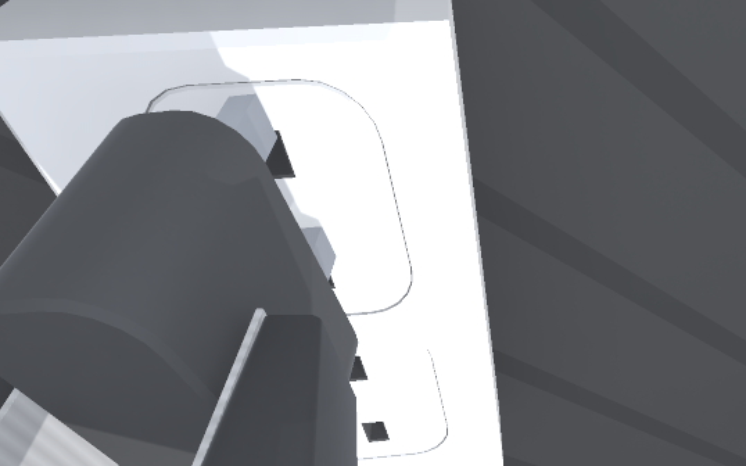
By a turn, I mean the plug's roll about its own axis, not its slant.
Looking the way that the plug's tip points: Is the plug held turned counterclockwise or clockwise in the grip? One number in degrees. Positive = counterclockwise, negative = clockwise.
+6
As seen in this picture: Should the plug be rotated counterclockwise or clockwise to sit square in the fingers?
clockwise
